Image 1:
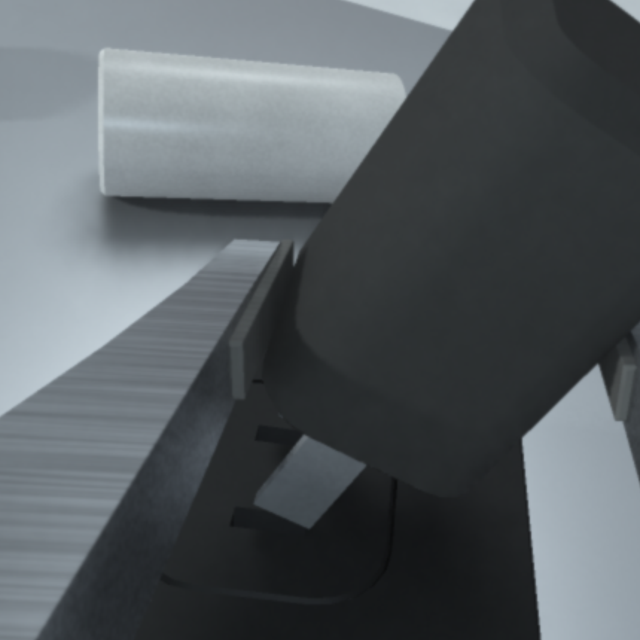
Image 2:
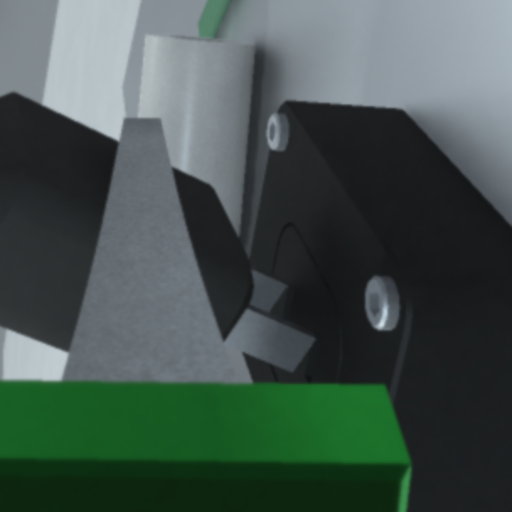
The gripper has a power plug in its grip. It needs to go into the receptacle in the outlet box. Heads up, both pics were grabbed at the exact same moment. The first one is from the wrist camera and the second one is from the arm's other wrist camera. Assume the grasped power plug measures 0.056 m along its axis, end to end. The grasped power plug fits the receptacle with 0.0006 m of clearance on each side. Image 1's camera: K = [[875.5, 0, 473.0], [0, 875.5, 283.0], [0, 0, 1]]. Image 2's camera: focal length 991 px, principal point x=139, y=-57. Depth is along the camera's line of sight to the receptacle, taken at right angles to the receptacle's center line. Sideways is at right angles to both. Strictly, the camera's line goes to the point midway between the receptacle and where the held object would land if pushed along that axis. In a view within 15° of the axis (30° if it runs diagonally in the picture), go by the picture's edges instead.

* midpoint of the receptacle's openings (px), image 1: x=280, y=476
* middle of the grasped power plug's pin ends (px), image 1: x=292, y=466
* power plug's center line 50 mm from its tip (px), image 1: x=589, y=108
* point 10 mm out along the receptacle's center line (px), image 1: x=288, y=405
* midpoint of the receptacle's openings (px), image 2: x=299, y=332
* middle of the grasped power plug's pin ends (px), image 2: x=290, y=325
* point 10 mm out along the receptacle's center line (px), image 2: x=235, y=330
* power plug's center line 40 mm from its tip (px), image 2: x=63, y=226
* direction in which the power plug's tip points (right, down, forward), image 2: [0.83, 0.46, 0.30]
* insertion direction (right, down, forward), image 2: [0.98, 0.10, 0.17]
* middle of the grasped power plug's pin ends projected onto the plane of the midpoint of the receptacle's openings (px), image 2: x=300, y=325
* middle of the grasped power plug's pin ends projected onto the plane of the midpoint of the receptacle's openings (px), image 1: x=291, y=477
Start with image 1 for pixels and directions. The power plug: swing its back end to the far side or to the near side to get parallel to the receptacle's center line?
far side
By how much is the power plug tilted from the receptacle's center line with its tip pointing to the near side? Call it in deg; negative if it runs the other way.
-5
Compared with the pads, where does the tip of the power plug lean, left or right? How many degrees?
left, 31°
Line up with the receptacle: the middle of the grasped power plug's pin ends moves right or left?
left
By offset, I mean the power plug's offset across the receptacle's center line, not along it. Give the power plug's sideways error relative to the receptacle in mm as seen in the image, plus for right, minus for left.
+1.2 mm
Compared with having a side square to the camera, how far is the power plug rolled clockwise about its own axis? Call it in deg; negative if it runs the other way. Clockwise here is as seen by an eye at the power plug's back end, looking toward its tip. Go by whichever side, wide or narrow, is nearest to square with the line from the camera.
-19
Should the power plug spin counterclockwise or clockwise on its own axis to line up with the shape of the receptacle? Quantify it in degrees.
0°
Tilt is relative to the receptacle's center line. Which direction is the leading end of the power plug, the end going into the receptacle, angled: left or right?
left
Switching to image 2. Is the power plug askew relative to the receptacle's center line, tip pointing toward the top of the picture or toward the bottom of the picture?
down
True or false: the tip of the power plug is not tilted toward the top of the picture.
True
